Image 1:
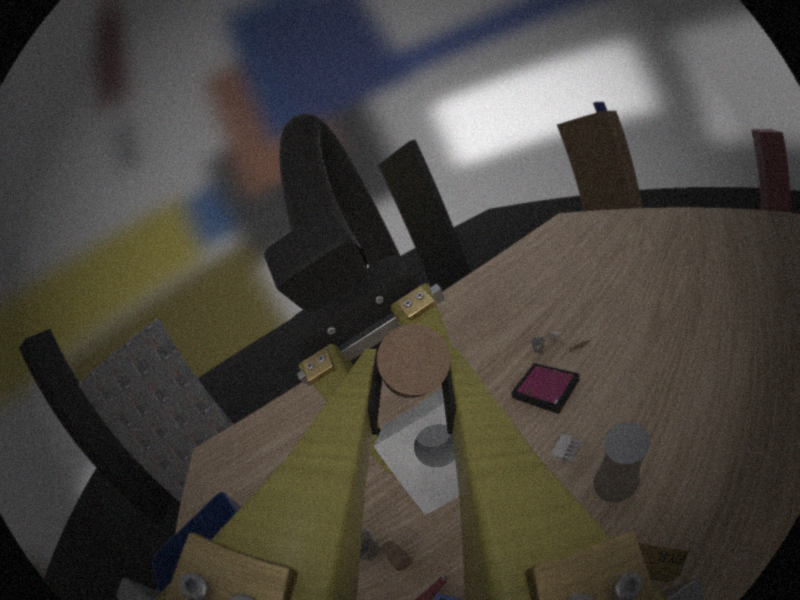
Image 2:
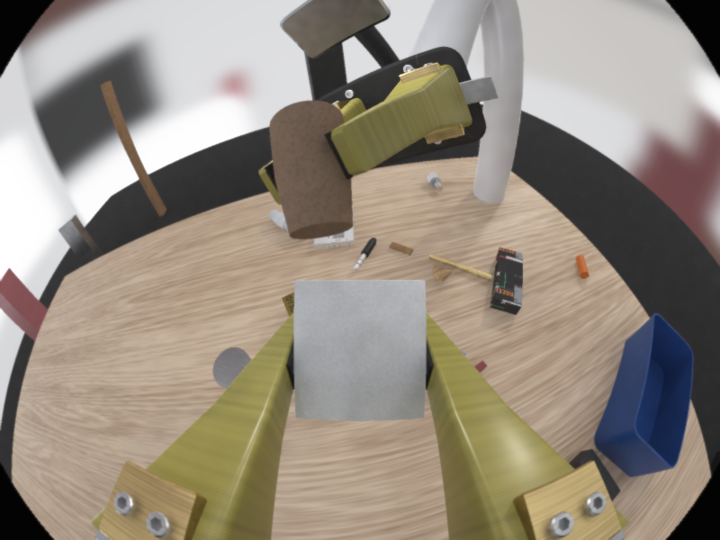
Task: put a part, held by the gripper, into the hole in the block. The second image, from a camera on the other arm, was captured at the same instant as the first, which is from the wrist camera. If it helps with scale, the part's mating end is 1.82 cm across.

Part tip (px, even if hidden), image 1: (407, 377)
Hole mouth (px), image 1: (437, 446)
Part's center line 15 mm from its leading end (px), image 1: (410, 369)
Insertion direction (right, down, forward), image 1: [0.04, 0.22, 0.97]
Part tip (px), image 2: (321, 231)
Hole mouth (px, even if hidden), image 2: (351, 286)
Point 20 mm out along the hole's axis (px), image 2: (352, 229)
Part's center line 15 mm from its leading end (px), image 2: (312, 171)
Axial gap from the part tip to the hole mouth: 8.5 mm
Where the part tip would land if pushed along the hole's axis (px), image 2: (320, 268)
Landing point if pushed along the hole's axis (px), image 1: (407, 376)
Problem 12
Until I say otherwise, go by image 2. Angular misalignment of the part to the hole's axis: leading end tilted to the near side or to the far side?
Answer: Far side
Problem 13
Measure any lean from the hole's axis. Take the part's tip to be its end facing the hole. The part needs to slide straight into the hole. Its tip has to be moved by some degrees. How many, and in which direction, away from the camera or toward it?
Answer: 7 degrees, toward the camera.
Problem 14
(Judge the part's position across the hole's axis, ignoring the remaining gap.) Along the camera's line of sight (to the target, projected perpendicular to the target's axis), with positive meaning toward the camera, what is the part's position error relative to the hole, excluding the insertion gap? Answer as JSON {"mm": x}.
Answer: {"mm": 30.0}
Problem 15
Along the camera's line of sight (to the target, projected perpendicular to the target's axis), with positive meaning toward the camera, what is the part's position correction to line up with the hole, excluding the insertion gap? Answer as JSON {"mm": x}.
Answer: {"mm": -30.0}
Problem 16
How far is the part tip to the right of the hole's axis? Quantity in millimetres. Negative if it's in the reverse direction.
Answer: -8.3
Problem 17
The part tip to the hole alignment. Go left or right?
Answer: Right
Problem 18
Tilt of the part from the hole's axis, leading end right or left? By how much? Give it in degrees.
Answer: 11 deg right
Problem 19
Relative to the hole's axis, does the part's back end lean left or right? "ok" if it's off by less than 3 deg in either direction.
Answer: Left
